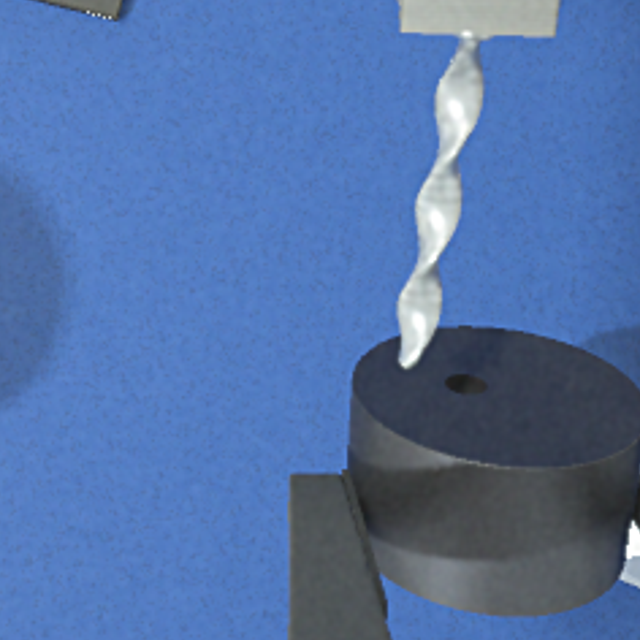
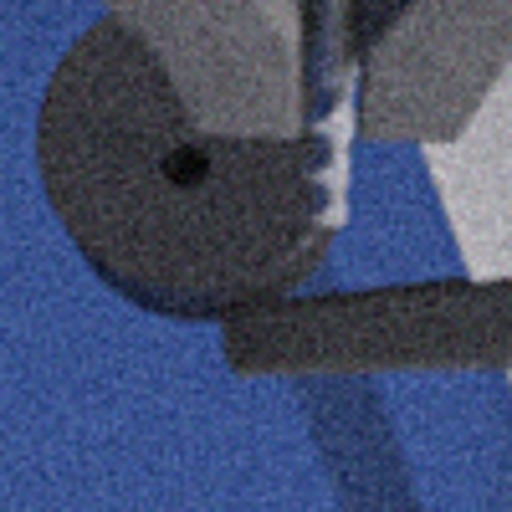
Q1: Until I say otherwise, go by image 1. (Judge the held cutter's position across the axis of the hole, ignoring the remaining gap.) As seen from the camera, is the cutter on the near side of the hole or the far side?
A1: near
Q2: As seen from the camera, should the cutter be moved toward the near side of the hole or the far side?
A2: far
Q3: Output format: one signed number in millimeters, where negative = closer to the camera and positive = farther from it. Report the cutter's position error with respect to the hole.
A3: -16
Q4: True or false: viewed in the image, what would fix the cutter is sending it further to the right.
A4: True
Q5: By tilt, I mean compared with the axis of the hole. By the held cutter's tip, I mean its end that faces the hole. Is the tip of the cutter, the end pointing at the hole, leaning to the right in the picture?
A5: No
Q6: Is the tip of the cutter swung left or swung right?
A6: It's swung left.
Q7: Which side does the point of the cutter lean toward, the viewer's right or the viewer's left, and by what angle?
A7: The viewer's left, 6°
